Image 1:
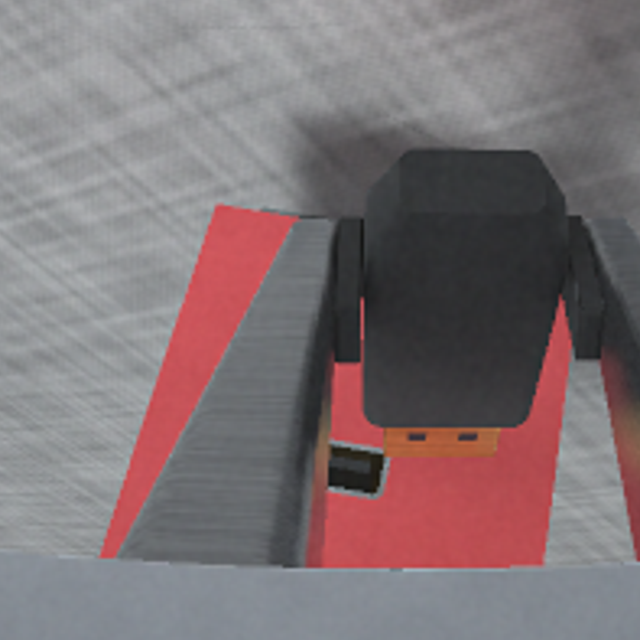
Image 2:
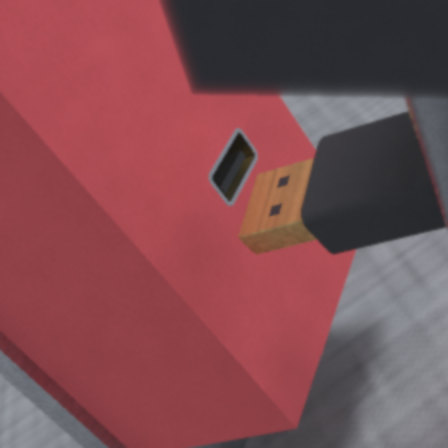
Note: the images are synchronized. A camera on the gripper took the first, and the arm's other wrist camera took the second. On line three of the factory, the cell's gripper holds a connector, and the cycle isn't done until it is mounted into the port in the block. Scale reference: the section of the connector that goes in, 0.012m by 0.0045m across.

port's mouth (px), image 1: [326, 464]
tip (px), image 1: [439, 439]
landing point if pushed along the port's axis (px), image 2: [213, 226]
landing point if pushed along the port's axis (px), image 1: [436, 467]
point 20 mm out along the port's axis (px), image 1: [319, 386]
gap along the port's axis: 7.7 mm
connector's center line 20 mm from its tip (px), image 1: [450, 351]

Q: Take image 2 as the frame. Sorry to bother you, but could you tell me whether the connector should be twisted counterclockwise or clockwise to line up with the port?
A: Clockwise

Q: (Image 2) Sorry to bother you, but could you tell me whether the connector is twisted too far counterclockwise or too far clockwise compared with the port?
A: Counterclockwise

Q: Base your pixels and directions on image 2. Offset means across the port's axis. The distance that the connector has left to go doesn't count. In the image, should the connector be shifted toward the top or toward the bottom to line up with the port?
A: Toward the top

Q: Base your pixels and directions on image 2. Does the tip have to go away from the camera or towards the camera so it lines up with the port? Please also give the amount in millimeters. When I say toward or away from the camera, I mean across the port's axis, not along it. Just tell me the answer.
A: 9.6 mm away

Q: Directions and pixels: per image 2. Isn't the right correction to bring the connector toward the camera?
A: No
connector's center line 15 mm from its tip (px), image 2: [344, 190]
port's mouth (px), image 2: [234, 166]
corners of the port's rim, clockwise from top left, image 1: [277, 434], [386, 454], [377, 495], [267, 474]
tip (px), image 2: [255, 214]
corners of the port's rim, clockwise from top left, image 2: [238, 130], [256, 154], [229, 203], [210, 178]
